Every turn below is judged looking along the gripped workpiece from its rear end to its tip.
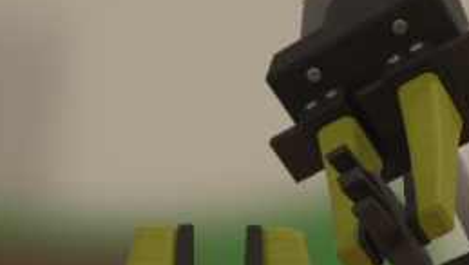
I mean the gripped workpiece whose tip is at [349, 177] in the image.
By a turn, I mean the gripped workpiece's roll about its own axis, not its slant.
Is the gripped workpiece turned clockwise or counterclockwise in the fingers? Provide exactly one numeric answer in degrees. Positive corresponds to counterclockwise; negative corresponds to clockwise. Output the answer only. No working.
-8

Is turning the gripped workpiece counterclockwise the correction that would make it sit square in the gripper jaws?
yes
